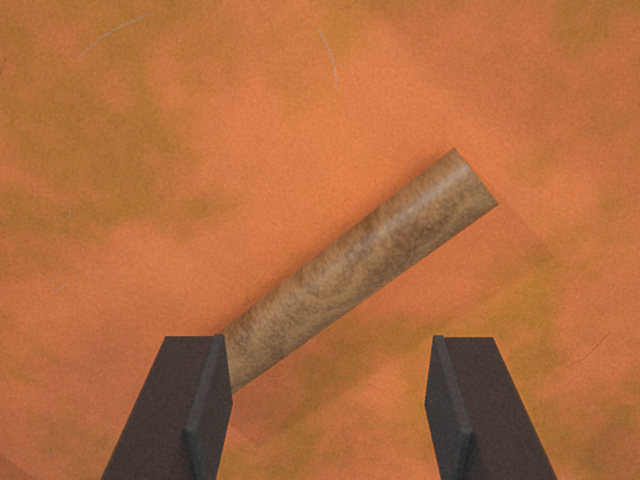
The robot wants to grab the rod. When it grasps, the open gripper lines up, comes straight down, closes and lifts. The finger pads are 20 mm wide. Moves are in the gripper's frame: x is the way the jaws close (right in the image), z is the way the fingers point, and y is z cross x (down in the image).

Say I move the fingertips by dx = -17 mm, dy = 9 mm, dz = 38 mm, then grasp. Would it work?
No

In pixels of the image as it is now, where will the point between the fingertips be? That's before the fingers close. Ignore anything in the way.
(268, 302)

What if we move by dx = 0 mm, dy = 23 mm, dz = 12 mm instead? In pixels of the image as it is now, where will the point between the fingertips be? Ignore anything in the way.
(328, 405)

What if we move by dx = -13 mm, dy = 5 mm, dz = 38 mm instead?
(282, 291)

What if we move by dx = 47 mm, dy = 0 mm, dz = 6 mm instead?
(534, 351)

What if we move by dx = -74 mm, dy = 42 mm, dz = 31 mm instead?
(91, 401)

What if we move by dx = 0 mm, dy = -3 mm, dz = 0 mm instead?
(328, 359)

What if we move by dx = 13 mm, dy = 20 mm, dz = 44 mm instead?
(369, 319)

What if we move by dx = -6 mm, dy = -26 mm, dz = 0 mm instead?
(296, 268)

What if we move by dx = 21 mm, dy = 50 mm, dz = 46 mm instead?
(388, 386)
